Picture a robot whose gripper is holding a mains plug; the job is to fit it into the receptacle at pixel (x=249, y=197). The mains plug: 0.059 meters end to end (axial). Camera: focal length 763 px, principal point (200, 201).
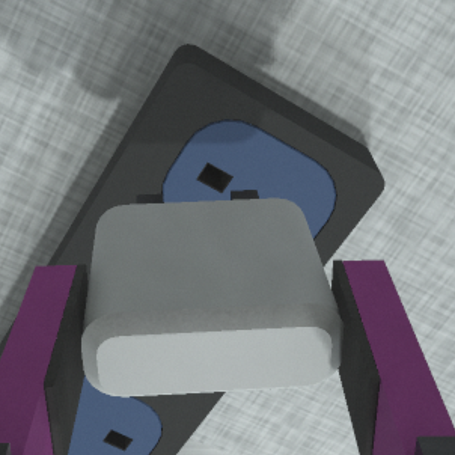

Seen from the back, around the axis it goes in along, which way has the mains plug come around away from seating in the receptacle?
Counterclockwise
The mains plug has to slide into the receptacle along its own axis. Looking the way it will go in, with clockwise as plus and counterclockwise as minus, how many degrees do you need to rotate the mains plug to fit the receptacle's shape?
+32°
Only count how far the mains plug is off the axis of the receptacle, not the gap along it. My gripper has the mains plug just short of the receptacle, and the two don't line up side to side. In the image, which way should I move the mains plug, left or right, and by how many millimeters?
Right, 13.2 mm
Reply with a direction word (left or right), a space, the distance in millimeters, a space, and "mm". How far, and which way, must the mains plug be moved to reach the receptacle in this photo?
right 13.2 mm
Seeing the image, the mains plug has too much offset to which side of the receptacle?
The left
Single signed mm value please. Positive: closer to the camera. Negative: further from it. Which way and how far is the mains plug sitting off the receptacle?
13.0
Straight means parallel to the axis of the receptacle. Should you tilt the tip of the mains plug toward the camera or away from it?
away
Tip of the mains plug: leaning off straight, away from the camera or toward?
Toward
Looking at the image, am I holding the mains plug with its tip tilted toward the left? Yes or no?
Yes
